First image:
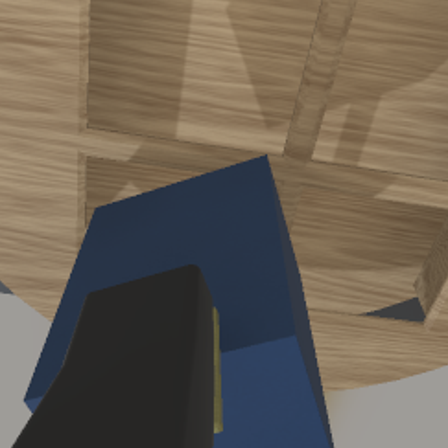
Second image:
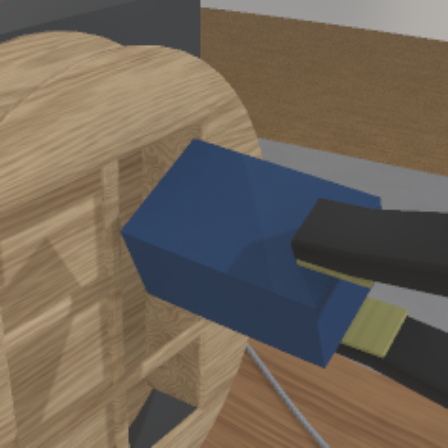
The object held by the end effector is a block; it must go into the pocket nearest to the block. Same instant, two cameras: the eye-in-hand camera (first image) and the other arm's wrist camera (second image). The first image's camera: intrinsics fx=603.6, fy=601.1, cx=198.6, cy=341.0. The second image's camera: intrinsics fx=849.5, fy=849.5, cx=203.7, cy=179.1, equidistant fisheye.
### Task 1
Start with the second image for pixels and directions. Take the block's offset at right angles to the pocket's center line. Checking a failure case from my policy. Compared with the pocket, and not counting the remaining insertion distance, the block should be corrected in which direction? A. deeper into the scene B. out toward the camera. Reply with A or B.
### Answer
A
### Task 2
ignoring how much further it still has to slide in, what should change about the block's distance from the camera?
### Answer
make it farther
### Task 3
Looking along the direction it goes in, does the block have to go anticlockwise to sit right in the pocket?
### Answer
No
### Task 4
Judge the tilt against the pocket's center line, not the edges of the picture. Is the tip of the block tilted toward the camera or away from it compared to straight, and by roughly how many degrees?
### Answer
Toward the camera, 3°
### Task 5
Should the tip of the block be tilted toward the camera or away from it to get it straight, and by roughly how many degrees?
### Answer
Away from the camera, 3°
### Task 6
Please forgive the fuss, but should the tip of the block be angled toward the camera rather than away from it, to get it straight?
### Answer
No
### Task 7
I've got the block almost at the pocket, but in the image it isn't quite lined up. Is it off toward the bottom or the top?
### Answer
bottom
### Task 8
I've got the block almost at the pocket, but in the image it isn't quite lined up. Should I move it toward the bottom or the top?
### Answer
top
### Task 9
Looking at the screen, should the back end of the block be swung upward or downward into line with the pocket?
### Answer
upward
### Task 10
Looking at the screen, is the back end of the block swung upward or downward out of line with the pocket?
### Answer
downward
